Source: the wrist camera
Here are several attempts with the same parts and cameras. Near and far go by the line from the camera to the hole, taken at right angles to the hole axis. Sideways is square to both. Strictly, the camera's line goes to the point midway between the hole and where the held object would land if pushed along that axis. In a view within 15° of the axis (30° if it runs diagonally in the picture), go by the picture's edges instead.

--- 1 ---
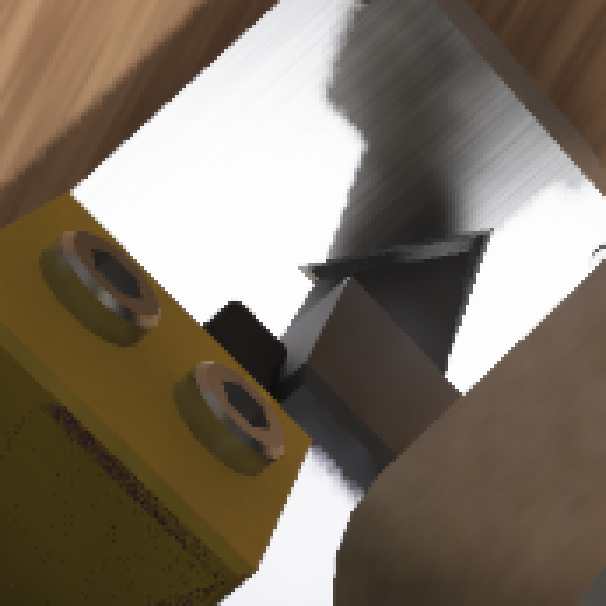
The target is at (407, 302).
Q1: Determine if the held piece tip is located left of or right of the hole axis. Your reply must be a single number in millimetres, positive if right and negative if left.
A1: -1
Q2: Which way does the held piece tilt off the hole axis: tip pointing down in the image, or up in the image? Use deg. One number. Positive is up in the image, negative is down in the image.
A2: 0
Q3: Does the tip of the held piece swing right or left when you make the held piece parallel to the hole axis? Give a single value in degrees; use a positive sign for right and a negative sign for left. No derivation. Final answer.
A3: 0
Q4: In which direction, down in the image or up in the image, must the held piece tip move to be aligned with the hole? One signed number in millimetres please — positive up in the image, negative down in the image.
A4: 1
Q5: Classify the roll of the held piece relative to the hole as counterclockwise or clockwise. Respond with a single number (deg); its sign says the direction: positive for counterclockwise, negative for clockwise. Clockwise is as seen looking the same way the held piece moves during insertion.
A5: 0
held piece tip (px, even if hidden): (402, 307)
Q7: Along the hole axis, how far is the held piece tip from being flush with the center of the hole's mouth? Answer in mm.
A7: Hard to tell when looking along the axis: roughly 0 to 18 mm. A side view would help.

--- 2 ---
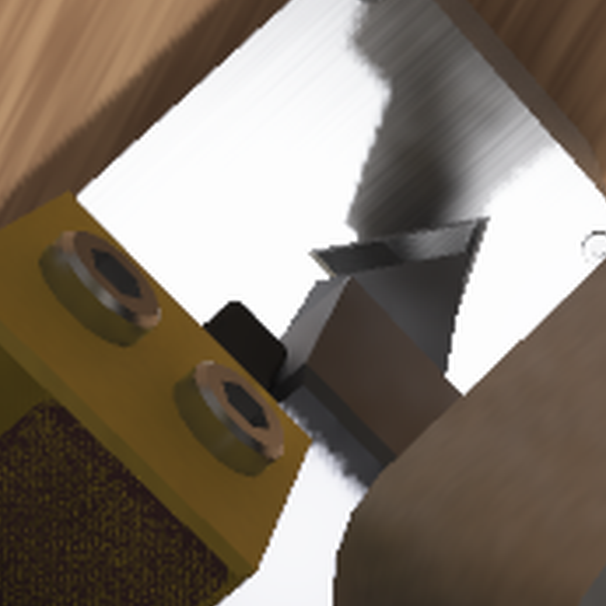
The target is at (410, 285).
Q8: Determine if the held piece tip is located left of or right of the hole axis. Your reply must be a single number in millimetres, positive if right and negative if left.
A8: 0
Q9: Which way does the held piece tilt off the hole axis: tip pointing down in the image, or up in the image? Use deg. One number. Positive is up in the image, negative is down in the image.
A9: 0
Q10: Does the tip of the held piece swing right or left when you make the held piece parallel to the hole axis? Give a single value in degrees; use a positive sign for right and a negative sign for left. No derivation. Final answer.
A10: 0
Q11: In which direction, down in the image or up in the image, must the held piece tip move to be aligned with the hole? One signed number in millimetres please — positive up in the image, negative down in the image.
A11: 0
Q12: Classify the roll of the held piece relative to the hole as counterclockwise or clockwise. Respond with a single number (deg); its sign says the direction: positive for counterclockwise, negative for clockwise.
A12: 0
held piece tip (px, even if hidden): (402, 307)
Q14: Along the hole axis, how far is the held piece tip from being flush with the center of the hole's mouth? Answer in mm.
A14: Hard to tell when looking along the axis: roughly 9 to 32 mm. A side view would help.

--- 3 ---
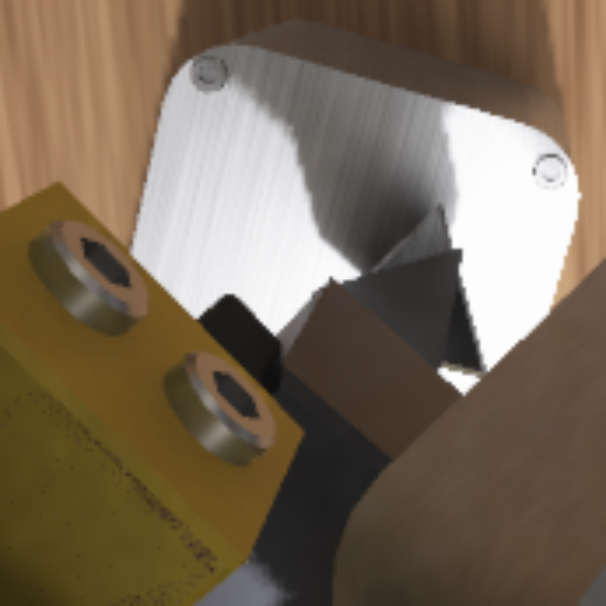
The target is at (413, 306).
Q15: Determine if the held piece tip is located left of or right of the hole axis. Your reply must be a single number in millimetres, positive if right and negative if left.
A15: 0
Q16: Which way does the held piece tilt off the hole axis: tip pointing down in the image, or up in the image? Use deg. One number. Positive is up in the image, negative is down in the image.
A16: 0
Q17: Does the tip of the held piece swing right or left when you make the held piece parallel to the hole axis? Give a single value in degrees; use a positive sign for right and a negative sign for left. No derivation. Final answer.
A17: 0
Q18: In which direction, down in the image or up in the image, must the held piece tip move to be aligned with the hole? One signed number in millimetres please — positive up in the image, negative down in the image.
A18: -3
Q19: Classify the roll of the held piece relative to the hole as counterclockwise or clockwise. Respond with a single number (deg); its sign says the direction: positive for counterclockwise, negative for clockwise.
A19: -28
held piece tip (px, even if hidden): (403, 308)
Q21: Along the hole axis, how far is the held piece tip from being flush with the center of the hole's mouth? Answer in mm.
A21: Hard to tell when looking along the axis: roughly 7 to 30 mm. A side view would help.

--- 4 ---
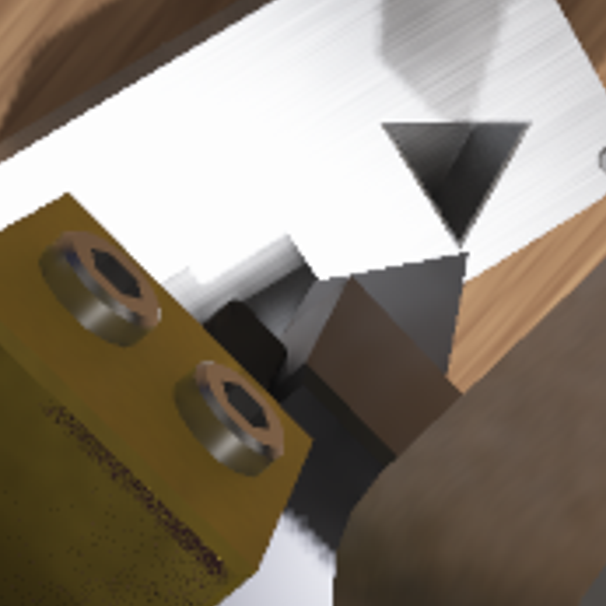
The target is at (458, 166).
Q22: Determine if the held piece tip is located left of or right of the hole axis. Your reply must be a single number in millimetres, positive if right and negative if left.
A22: -17
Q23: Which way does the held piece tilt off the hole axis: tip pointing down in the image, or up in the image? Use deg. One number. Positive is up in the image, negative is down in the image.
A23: -1
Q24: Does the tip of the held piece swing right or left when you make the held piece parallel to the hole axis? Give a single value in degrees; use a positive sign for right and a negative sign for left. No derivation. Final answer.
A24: -10
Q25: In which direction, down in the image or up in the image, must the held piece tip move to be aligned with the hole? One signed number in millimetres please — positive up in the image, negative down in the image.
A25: 8
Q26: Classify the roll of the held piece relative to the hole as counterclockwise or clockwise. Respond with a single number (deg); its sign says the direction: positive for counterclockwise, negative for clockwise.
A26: 11
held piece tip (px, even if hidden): (402, 307)
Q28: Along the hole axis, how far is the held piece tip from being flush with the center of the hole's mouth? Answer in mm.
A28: Hard to tell when looking along the axis: roughly 62 to 90 mm. A side view would help.

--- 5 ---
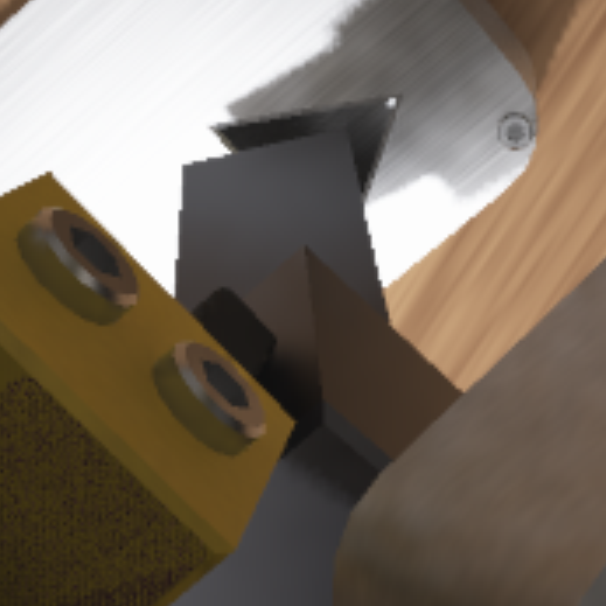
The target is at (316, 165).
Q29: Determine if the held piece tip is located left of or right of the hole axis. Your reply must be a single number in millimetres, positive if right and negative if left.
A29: -4
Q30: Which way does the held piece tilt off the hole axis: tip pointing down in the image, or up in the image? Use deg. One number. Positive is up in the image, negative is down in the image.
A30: 11
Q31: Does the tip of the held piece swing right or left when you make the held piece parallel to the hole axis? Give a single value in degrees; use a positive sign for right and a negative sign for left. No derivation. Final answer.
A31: 10
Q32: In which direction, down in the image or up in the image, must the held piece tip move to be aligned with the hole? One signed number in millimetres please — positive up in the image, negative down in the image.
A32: 1
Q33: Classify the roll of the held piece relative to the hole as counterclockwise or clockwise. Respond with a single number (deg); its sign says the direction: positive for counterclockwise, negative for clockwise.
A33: 2
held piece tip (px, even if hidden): (277, 187)
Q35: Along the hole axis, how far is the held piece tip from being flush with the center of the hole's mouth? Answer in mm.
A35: Hard to tell when looking along the axis: roughly 7 to 30 mm. A side view would help.

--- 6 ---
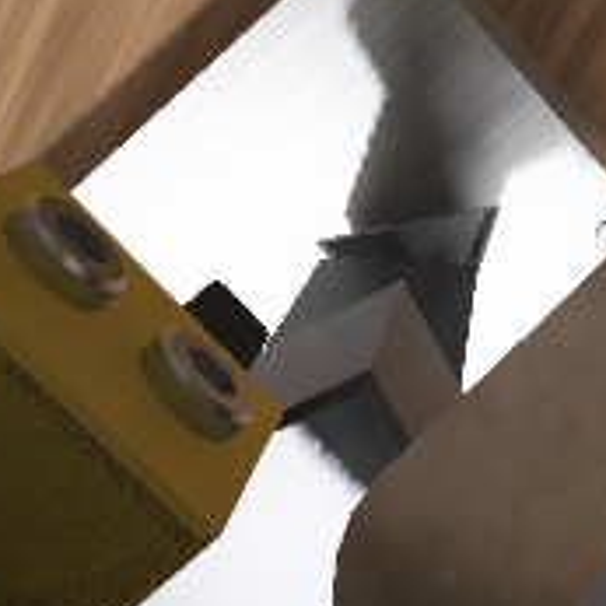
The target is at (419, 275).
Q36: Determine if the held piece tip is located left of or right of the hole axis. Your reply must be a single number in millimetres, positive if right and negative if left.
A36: -2
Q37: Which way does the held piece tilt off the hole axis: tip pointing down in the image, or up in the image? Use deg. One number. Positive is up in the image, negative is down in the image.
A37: 0
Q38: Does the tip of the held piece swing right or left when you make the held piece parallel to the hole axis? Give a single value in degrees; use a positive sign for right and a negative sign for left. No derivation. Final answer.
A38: 0
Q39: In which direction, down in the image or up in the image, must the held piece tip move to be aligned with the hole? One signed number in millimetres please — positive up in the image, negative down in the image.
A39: 2
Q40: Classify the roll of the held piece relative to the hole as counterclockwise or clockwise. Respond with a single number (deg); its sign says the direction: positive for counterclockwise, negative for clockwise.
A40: -14
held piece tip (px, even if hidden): (399, 304)
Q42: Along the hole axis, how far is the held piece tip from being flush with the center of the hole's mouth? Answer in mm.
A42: Hard to tell when looking along the axis: roughly 6 to 28 mm. A side view would help.

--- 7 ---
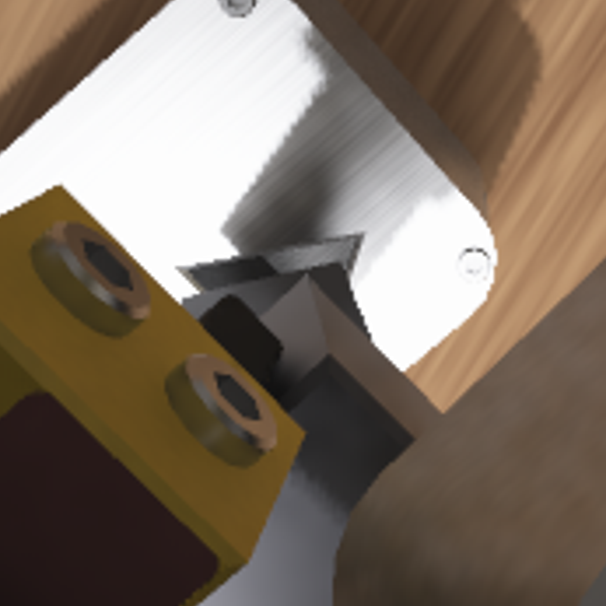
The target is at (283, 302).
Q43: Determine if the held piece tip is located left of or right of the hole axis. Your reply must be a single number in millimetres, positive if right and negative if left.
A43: 0
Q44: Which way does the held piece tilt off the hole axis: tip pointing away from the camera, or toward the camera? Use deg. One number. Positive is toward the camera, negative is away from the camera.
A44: -4
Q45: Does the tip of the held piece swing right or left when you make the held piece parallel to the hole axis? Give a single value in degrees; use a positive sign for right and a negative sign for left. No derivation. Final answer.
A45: 7
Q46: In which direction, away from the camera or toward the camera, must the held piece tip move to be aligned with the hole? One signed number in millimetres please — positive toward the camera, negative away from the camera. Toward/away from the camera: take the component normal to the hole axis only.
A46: -1
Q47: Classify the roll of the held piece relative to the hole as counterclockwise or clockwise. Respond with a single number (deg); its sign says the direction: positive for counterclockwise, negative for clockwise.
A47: 1
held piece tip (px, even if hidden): (272, 321)
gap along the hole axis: 13 mm

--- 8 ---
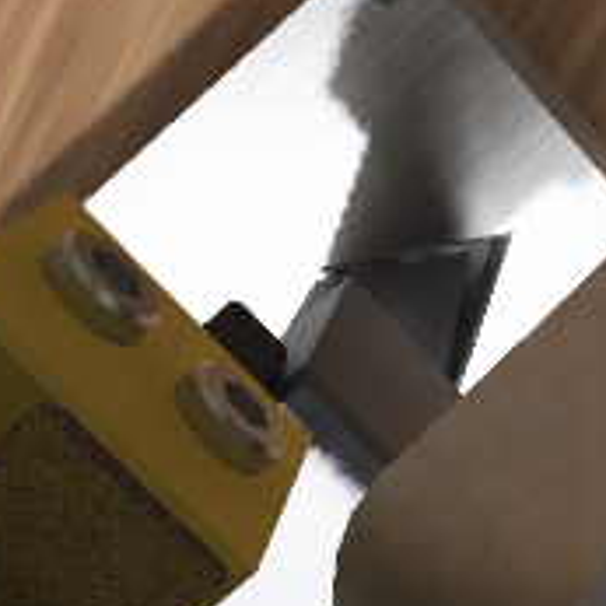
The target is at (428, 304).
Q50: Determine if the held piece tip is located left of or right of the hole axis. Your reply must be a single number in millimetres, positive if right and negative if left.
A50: -4
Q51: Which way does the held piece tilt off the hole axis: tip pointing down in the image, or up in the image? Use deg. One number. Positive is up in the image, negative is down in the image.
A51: 0
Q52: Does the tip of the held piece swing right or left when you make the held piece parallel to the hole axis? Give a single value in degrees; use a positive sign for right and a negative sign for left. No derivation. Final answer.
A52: 0
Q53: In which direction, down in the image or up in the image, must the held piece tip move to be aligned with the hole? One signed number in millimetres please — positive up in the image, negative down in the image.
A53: 0
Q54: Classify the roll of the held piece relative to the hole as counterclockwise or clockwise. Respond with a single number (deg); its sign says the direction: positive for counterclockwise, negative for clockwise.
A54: 0
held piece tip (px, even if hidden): (402, 307)
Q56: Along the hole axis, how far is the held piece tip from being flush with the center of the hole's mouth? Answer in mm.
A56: Hard to tell when looking along the axis: roughly 0 to 19 mm. A side view would help.
